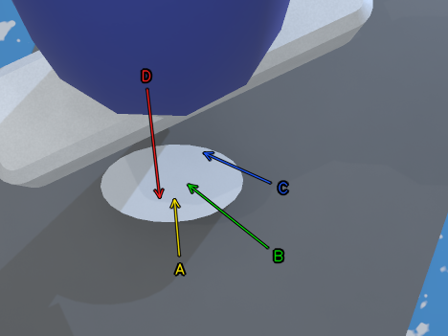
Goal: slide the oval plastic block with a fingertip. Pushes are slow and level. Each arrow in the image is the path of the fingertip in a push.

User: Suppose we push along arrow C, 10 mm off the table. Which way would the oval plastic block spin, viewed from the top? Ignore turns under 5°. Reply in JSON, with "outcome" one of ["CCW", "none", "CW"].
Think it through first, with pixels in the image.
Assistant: The push goes from [270, 182] to [204, 153].
In the image, it goes mostly left.
The center of mass is at [173, 184].
The push's line passes above the center of mass.
Pushing left, above the center of mass, turns it counterclockwise.
Answer: {"outcome": "CCW"}
